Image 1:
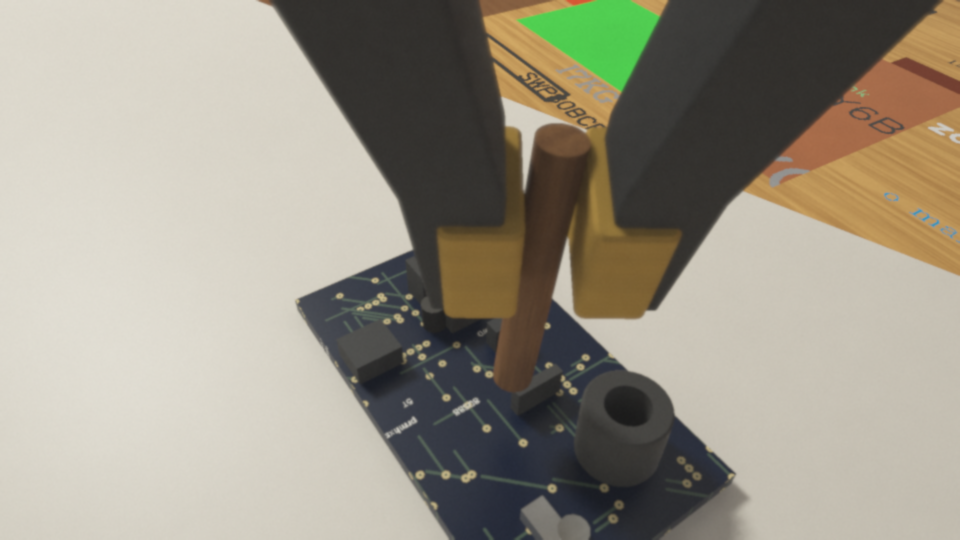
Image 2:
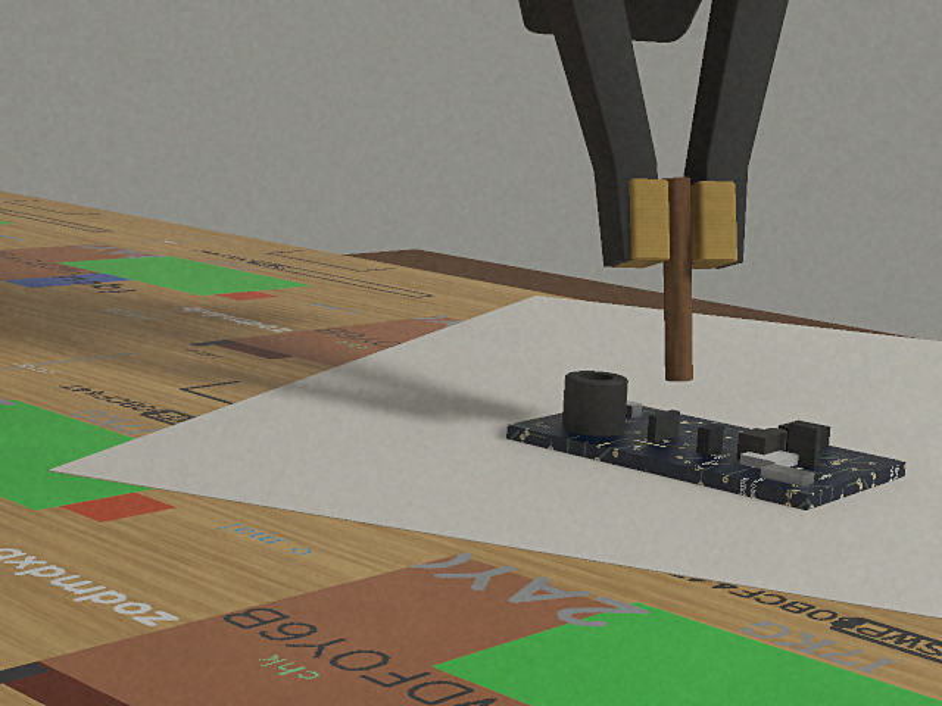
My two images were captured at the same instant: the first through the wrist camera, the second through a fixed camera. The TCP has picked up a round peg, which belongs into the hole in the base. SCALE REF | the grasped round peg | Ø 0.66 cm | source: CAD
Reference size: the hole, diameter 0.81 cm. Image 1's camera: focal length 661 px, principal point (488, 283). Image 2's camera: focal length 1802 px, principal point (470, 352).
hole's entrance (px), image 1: (628, 405)
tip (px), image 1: (512, 375)
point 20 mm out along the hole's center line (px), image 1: (651, 323)
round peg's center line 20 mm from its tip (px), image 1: (529, 297)
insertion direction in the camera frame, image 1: [-0.02, 0.71, 0.70]
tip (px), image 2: (679, 379)
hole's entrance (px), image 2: (596, 376)
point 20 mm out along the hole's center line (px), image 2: (602, 293)
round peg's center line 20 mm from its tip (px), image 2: (677, 296)
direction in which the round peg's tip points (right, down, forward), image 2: [0.03, 0.99, 0.16]
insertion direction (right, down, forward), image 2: [-0.06, 0.98, 0.18]
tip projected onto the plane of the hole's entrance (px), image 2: (678, 381)
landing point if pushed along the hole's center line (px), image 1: (512, 377)
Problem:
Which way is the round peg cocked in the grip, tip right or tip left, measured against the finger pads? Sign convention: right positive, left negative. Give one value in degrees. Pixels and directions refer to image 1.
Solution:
-4.5
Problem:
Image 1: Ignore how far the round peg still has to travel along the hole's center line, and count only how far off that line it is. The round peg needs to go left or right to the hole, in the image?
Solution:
Right
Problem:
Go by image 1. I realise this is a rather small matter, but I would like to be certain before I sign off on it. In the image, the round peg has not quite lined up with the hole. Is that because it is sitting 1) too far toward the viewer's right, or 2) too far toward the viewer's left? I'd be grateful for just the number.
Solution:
2
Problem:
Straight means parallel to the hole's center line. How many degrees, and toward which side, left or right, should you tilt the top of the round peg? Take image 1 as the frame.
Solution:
5.0 degrees, left
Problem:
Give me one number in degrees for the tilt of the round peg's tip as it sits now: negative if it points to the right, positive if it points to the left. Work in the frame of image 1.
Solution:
+5.0°
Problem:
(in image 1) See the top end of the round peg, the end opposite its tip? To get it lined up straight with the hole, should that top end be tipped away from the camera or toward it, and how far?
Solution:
Away from the camera, 1.7 degrees.
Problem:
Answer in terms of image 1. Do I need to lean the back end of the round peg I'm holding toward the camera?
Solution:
No.
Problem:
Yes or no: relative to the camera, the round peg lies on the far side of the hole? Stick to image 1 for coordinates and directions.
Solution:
Yes
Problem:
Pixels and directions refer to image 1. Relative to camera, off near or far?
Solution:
Far
